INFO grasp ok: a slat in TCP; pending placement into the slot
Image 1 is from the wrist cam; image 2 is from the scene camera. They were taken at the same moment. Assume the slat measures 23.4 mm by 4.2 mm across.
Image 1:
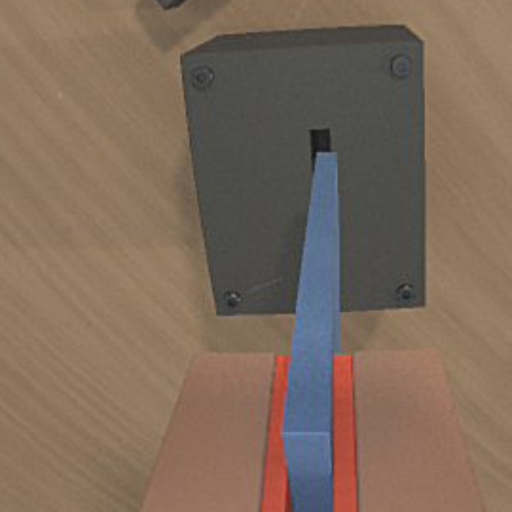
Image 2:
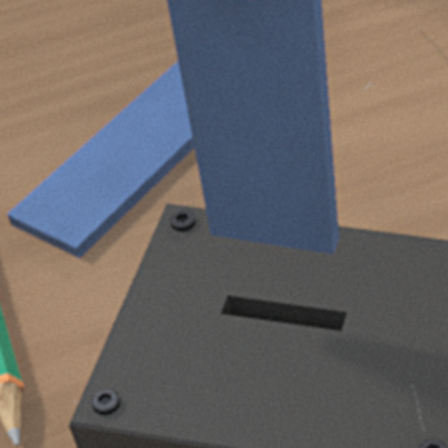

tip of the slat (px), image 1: [328, 203]
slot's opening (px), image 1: [322, 176]
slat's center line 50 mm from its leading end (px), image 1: [321, 339]
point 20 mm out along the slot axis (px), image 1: [319, 208]
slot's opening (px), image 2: [283, 313]
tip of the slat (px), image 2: [274, 237]
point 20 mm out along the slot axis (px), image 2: [274, 241]
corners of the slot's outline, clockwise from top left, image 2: [227, 295], [347, 311], [341, 331], [220, 314]
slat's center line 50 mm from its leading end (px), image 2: [245, 10]
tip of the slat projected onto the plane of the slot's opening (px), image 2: [283, 305]
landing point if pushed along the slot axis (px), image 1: [330, 174]
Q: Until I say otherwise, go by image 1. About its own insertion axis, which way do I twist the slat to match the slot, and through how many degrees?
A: Counterclockwise, through 2 degrees.
